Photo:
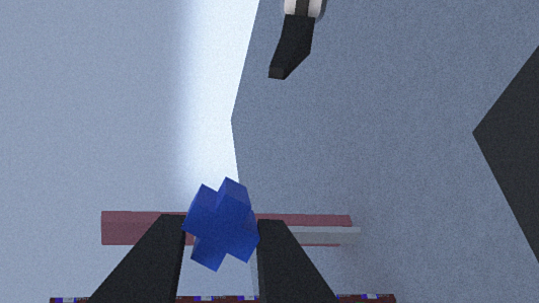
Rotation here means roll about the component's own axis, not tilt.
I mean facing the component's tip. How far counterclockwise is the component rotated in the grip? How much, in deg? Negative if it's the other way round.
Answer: 25
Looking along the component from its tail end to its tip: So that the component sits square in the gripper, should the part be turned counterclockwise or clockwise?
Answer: Counterclockwise
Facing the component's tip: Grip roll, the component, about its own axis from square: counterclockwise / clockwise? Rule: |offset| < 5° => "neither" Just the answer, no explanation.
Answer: Counterclockwise
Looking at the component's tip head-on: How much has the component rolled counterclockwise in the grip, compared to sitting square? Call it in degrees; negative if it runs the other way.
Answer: 25
